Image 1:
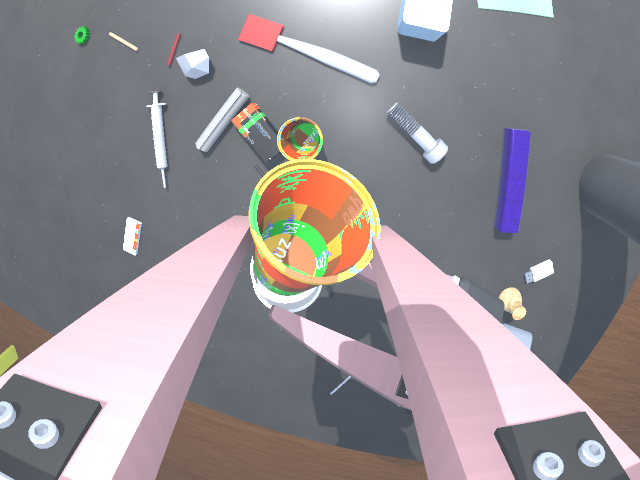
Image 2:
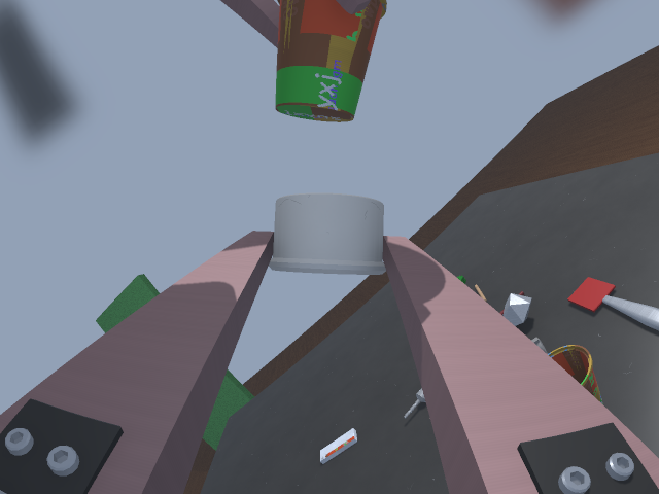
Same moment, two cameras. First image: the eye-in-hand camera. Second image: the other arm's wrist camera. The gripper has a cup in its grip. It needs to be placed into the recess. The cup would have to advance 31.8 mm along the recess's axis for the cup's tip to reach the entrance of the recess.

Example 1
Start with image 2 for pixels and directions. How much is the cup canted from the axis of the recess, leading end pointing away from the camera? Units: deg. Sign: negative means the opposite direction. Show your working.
Leading end at (314, 114)
30 mm back along its center line: (325, 38)
If it were straight, that would be at (318, 46)
The difference has a component of 9.7 px nearer to the camera
At about 1.45 px/mm, that's 9.7 / 1.45 = 6.7 mm
Its rear end leans asin(6.7 / 30) = 13° that way, so its leading end points further from the camera
Answer: 13

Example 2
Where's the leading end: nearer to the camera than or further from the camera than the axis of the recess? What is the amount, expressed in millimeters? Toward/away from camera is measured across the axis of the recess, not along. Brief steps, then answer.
Image 2: leading end at (314, 114), recess at (329, 203)
Image 1: leading end at (286, 263), recess at (286, 267)
Let g be the gap along the axis, d the offset away from image 2's camera, and s the offset to the right in image 2
s ≈ -6.8 mm
In image 2 it looks 32.0 mm out along the axis: 0.99 g - 0.17 d = 32.0
In image 1 it looks 0.3 mm across the axis (right is positive): -0.88 d + 0.47 s = 0.3
Solving: g = 31.6 mm, d = -4.0 mm
Answer: nearer, 4.0 mm

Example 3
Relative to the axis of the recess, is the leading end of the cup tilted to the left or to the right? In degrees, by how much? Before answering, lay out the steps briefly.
Leading end at (314, 114)
30 mm back along its center line: (325, 38)
If it were straight, that would be at (318, 46)
The difference has a component of 7.4 px to the right
At about 2.66 px/mm, that's 7.4 / 2.66 = 2.8 mm
Its rear end leans asin(2.8 / 30) = 5° that way, so its leading end points to the left
Answer: left, 5°

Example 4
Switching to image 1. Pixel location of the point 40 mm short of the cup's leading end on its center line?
(311, 225)

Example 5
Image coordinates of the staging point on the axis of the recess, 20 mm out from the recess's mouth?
(284, 255)

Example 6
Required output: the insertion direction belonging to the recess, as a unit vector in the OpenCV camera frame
[-0.04, 0.36, 0.93]

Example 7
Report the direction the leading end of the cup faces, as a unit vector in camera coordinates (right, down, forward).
[-0.28, 0.36, 0.89]

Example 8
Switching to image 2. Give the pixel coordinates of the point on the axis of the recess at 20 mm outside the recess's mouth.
(331, 148)

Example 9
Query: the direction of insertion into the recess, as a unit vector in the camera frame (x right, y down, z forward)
[-0.04, 1.00, -0.05]

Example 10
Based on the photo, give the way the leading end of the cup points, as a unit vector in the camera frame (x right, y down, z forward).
[-0.13, 0.97, 0.18]

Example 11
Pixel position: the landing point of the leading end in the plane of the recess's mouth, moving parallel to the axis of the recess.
(310, 200)

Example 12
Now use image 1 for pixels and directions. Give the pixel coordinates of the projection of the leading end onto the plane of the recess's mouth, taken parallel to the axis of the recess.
(288, 281)

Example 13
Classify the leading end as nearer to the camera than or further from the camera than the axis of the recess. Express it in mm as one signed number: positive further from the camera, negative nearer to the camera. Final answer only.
-7.9

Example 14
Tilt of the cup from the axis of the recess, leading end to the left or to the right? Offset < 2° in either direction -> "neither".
left

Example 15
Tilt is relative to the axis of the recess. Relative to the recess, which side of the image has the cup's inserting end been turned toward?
Left
